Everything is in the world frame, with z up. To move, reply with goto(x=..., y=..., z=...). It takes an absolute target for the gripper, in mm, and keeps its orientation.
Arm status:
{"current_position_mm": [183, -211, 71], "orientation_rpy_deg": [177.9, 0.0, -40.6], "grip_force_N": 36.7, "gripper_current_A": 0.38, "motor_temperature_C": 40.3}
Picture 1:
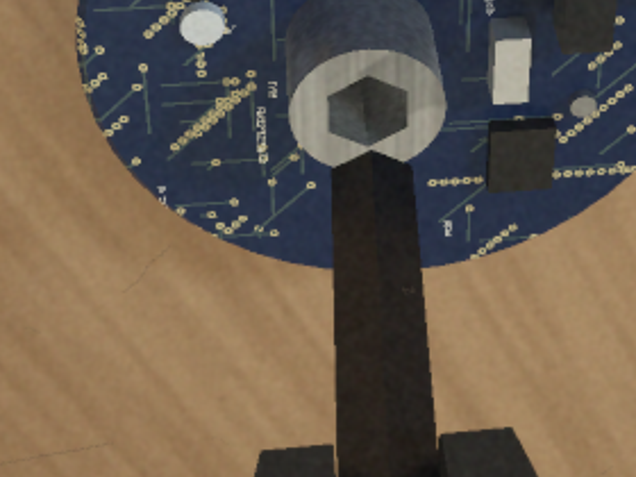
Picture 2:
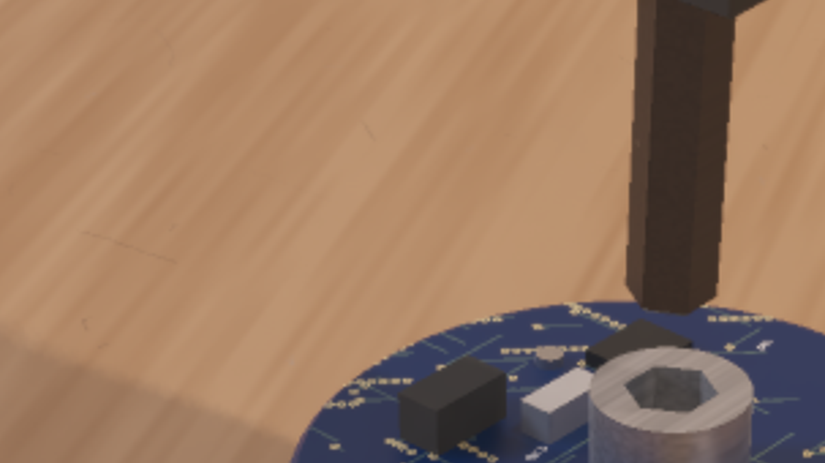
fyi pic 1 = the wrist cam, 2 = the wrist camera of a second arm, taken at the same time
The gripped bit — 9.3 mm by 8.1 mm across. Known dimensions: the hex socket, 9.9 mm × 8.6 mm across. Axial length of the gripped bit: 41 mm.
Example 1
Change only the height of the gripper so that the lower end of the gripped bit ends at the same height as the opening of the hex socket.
goto(x=183, y=-211, z=59)
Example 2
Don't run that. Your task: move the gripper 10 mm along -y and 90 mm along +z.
goto(x=183, y=-221, z=161)
